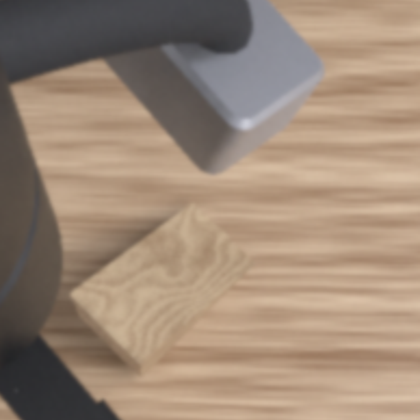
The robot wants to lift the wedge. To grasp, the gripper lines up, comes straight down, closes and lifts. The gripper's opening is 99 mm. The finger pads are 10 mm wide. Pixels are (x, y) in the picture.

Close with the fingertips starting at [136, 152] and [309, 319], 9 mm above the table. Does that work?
No
